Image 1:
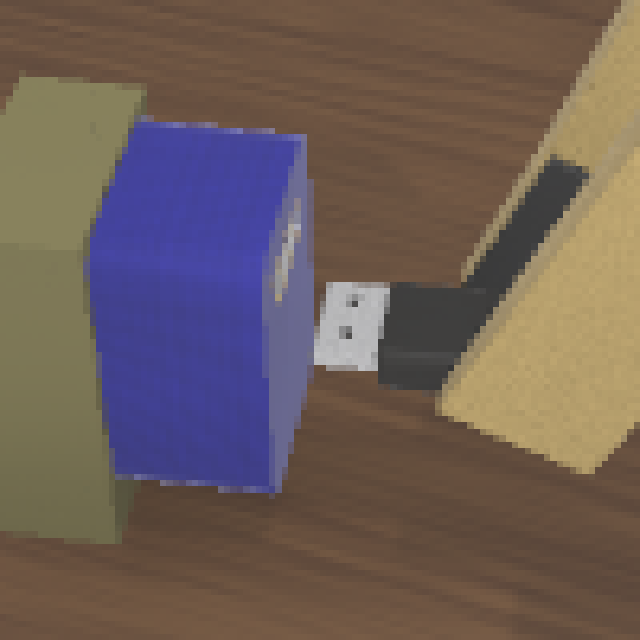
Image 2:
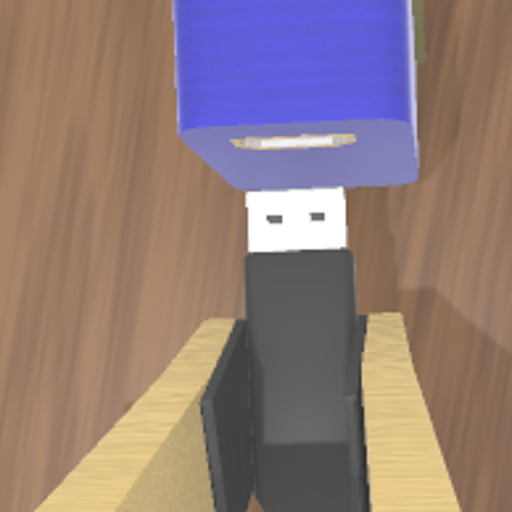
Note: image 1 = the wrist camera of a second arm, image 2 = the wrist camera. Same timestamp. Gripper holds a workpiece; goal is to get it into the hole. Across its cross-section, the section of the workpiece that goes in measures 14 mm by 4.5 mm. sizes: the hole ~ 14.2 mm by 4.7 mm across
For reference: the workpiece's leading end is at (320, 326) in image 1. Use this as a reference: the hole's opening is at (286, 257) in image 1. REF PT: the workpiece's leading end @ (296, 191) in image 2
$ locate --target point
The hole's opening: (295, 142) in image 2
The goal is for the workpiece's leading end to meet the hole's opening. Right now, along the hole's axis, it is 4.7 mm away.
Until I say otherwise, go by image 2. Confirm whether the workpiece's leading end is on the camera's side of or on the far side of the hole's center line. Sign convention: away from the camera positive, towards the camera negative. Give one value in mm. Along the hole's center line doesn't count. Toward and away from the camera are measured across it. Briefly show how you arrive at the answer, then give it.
Image 2: tip at (296, 191), hole at (295, 142)
Image 1: tip at (320, 326), hole at (286, 257)
Let g be the gap along the axis, d the offset away from image 2's camera, and s the offset to the right in image 2
s ≈ 0.0 mm
In image 2 it looks 7.0 mm out along the axis: 0.98 g + 0.22 d = 7.0
In image 1 it looks 9.1 mm across the axis (down is positive): 0.81 d - 0.59 s = 9.1
Solving: g = 4.6 mm, d = 11.2 mm
Answer: 11.2
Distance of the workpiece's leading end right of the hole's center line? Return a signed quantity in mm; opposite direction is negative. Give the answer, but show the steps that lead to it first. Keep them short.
Tip at (296, 191), hole at (295, 142)
Gap along the axis ≈ 4.7 mm
Pushed straight in, it lands at (295, 159)
Its miss has a component of 0.0 px right
Scale that way ≈ 7.12 px/mm
Offset = 0.0 / 7.12 = 0.0 mm
Answer: 0.0
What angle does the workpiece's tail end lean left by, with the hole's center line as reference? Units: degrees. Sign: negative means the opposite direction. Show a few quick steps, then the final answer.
Tip at (296, 191)
30 mm back along its center line: (305, 395)
If it were straight, that would be at (304, 395)
The difference has a component of 1.5 px right
At about 6.82 px/mm, that's 1.5 / 6.82 = 0.2 mm
Its tail end leans asin(0.2 / 30) = 0° that way
Answer: 0
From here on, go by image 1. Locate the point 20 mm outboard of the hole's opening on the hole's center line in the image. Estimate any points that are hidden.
(431, 272)
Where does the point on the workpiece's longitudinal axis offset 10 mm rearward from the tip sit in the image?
(391, 333)
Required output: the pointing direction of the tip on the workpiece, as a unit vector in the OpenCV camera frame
[-0.99, -0.10, 0.06]
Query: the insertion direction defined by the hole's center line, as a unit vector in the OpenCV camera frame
[-0.99, -0.10, 0.07]
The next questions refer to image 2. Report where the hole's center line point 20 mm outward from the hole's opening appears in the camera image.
(300, 289)
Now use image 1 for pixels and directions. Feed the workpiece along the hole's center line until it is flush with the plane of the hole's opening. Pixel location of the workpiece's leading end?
(287, 322)
